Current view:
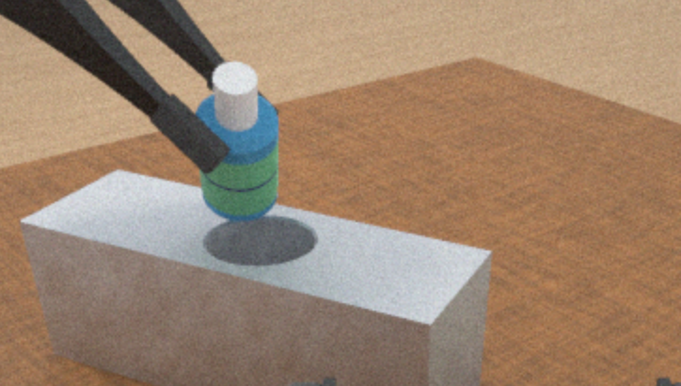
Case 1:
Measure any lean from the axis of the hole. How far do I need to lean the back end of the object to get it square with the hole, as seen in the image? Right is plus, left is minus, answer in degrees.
-2°
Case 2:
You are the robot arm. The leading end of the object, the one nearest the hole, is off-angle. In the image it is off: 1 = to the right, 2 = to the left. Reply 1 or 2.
2
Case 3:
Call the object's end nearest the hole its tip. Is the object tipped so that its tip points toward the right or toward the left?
Its tip points toward the left.
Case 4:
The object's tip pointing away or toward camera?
away
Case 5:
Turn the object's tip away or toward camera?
toward
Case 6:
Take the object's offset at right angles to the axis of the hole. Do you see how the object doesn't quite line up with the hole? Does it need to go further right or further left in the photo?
It needs to go further right.
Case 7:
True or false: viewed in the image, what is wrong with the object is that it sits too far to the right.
False
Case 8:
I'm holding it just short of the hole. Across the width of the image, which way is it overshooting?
To the left.
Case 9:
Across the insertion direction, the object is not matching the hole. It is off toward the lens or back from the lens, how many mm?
Back from the lens, 15.9 mm.
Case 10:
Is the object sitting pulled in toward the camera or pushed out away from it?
Pushed out away from the camera, 15.9 mm.
